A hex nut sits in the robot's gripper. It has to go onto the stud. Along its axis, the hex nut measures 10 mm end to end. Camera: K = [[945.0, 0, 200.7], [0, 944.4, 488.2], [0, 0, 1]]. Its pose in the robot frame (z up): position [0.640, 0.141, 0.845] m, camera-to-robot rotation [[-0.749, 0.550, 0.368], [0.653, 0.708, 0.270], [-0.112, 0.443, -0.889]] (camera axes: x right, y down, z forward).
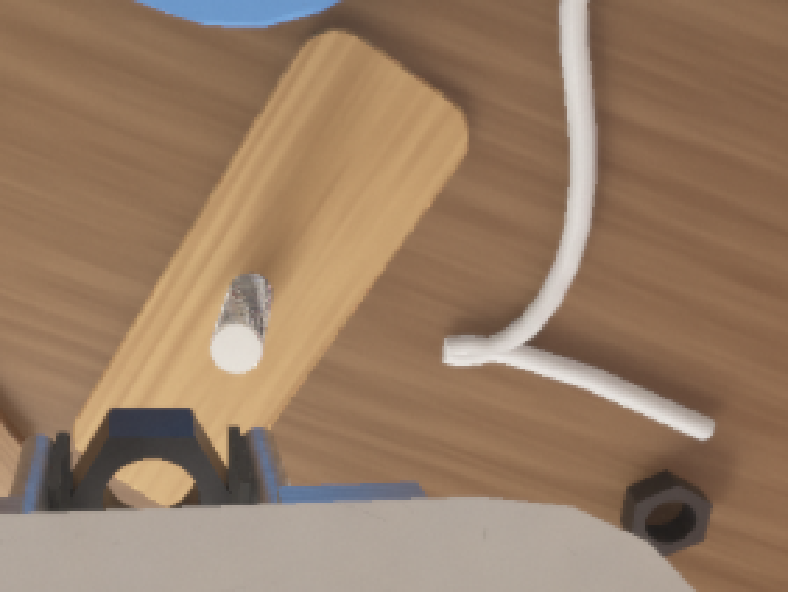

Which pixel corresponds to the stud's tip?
(236, 349)
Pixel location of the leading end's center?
(150, 470)
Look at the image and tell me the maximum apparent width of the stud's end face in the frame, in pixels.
53
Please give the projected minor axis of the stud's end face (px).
50
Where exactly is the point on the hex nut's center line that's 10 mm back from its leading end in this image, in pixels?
(151, 502)
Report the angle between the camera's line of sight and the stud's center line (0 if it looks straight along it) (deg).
19
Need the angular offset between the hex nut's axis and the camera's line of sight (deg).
26
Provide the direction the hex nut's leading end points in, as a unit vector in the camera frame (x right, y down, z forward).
[-0.06, -0.45, 0.89]
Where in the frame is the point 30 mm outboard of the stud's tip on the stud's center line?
(223, 398)
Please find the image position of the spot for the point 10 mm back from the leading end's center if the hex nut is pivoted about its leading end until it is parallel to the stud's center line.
(138, 502)
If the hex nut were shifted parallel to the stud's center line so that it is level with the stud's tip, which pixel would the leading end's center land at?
(208, 316)
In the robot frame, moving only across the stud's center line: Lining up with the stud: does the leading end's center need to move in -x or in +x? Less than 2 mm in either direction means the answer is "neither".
neither
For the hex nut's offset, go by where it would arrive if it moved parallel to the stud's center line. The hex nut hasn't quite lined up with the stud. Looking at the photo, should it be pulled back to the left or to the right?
It should be pulled back to the right.
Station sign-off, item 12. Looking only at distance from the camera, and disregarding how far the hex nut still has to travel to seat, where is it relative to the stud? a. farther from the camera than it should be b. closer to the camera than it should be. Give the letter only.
b
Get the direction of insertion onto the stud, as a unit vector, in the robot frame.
[0.00, 0.00, -1.00]
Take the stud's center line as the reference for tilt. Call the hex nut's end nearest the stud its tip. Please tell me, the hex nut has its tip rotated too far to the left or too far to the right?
Too far to the left.
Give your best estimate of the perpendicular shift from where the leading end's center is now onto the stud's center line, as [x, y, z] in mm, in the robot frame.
[0.0, 9.4, 0.0]
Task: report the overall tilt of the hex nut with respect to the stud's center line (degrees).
10
